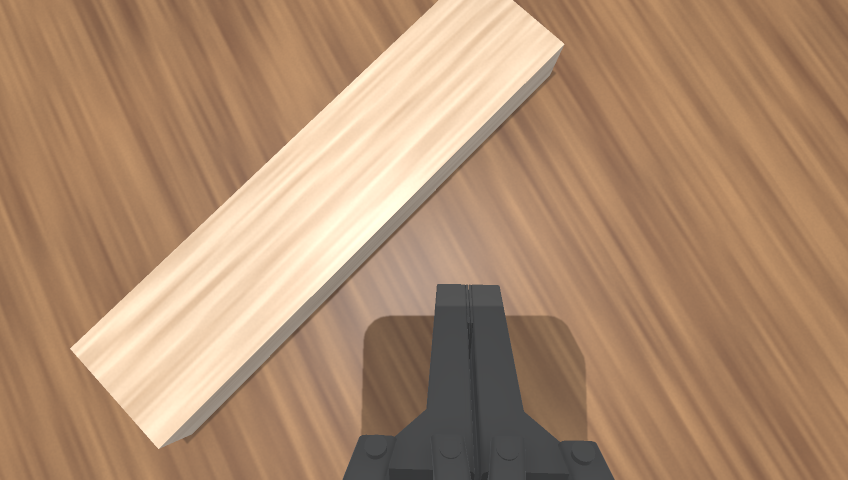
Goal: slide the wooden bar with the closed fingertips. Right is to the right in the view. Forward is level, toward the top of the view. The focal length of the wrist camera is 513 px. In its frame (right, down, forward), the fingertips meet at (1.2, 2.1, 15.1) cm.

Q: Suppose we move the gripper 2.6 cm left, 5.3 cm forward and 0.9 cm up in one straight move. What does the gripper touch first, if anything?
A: The wooden bar
